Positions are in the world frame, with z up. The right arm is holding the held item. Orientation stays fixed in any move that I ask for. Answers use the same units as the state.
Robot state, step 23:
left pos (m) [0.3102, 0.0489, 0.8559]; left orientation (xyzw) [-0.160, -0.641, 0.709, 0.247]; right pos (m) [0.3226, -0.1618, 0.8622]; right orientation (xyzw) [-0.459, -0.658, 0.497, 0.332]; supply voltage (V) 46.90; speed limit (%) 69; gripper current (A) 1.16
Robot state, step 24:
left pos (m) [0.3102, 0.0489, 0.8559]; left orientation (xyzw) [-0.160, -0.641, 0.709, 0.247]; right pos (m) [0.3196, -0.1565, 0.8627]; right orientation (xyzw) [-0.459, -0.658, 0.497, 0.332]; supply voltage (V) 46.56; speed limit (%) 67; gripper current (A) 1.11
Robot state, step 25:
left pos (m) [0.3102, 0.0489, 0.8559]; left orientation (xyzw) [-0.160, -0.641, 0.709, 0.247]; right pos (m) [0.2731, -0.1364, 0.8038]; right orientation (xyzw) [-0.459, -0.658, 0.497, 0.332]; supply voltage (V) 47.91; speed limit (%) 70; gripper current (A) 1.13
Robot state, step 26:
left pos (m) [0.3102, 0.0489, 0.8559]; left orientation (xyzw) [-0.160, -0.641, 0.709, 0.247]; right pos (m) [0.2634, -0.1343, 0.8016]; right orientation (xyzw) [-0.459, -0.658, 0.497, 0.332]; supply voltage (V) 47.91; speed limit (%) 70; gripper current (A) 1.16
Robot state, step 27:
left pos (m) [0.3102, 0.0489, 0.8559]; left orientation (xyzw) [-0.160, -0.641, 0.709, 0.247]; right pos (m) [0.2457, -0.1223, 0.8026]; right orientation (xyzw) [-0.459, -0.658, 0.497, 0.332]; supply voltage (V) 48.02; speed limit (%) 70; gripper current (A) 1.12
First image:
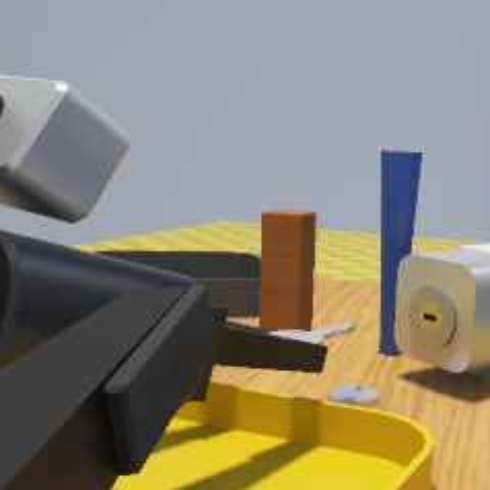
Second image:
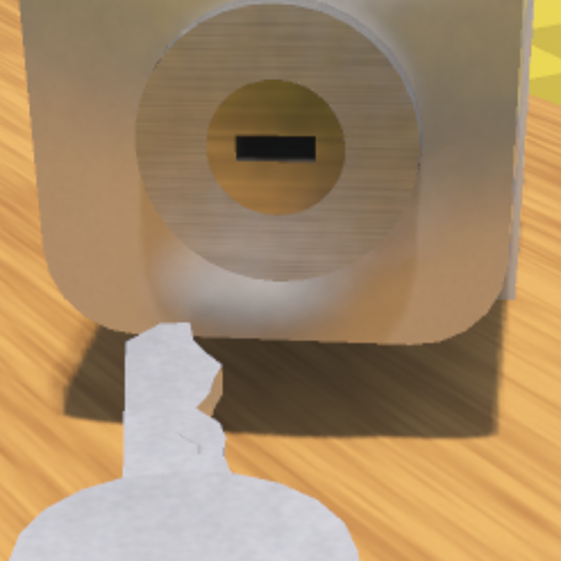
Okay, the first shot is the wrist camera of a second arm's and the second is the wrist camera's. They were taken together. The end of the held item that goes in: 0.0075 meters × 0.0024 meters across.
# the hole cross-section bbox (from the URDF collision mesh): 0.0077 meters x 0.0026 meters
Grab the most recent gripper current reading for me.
1.12 A

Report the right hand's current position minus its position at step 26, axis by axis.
[-0.0177, 0.0120, 0.0010]

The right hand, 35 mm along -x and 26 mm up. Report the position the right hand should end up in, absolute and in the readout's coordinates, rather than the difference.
[0.2107, -0.1223, 0.8286]
